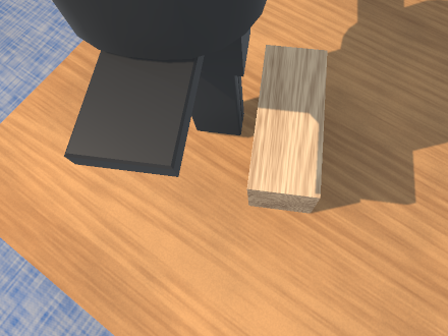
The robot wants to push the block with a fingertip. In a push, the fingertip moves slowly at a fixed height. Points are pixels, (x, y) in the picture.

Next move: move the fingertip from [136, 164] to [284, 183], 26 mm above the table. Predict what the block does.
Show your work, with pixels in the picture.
In the picture, it goes mostly right.
The center of mass is at [287, 128]. Projected to the push's height, it's at [289, 120].
The push's line passes below the center of mass.
Pushing right, below the center of mass, turns it counterclockwise.
Answer: It slides, and turns counterclockwise by about 35° (seen from above).
